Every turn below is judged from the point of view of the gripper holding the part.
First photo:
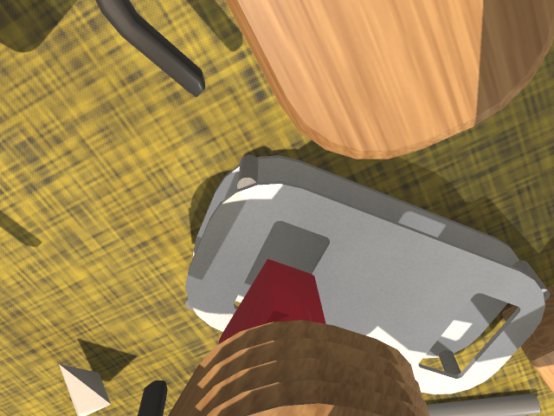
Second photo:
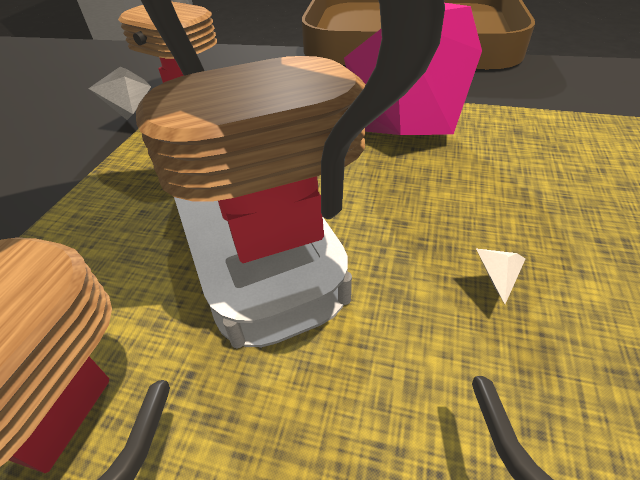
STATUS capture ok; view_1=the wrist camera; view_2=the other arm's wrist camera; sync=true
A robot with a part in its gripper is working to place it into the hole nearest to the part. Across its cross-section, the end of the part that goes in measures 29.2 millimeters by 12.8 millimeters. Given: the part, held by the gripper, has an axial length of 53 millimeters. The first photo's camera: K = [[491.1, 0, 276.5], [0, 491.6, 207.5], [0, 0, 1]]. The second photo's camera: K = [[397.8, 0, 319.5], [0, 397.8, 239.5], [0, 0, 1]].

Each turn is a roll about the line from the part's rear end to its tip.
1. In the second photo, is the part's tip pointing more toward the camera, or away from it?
Away
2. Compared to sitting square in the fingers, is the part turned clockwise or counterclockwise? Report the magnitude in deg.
Clockwise, 27.6°
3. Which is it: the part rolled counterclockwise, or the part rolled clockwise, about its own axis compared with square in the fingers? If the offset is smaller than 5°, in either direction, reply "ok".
Clockwise
